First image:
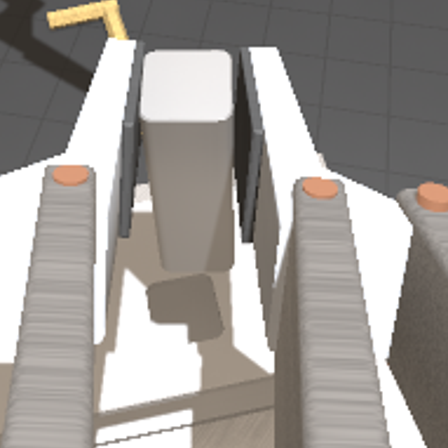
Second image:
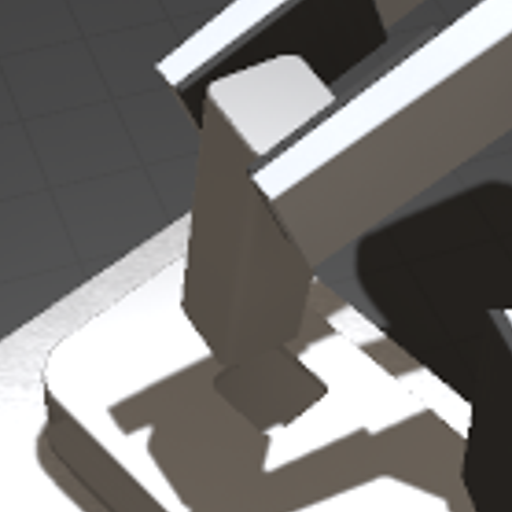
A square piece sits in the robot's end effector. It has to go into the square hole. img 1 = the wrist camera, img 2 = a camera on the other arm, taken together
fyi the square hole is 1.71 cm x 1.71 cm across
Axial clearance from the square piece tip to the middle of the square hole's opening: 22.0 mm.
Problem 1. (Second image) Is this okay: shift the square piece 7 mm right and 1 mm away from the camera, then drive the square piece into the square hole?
No. Twist the square piece 13 degrees counterclockwise, as seen from its tail end. Then make that move, and guide it straight in.
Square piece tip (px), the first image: (197,239)
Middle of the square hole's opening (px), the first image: (183,309)
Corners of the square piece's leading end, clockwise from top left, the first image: (163,207), (233,207), (234,272), (160,272)
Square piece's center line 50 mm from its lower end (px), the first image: (187,102)
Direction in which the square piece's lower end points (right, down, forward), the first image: [0.05, 0.70, 0.72]
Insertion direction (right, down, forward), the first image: [0.01, 0.71, 0.71]
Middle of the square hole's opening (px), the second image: (270,386)
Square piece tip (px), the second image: (239,318)
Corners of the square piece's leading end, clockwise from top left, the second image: (175,302), (254,267), (304,335), (223,372)
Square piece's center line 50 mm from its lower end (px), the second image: (274,128)
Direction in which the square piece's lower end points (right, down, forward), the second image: [-0.05, 0.60, 0.80]
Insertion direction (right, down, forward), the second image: [-0.02, 0.62, 0.79]
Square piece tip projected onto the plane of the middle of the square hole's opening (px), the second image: (231,386)
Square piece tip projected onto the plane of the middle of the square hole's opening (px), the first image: (198,285)
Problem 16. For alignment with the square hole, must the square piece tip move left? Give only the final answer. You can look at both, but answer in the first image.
Yes
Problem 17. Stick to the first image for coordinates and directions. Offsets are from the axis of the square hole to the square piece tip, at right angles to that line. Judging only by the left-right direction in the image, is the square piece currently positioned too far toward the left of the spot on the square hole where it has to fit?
No
